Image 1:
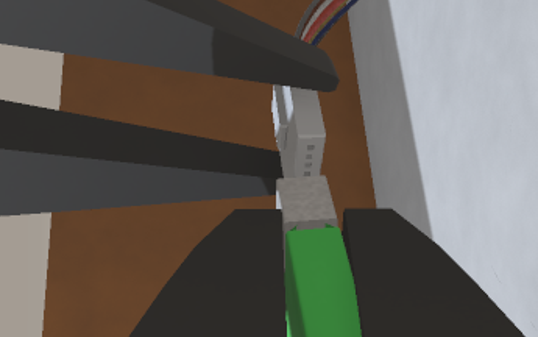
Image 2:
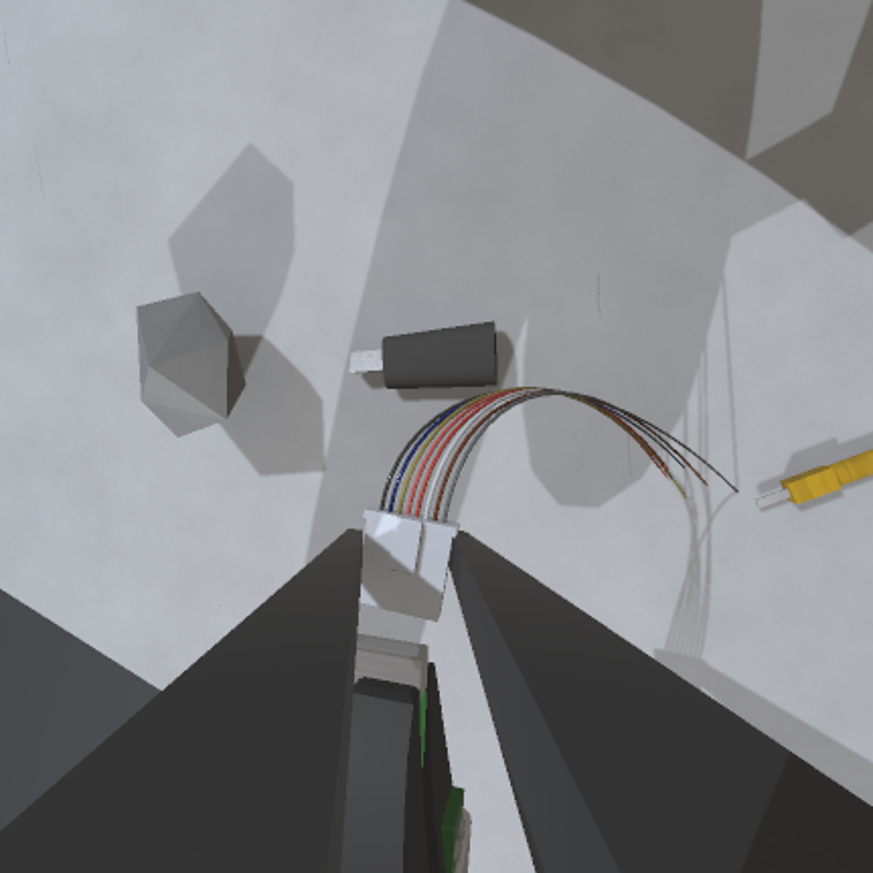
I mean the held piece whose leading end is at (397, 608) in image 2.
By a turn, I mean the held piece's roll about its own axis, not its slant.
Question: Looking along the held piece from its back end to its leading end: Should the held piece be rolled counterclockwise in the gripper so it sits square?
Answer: yes
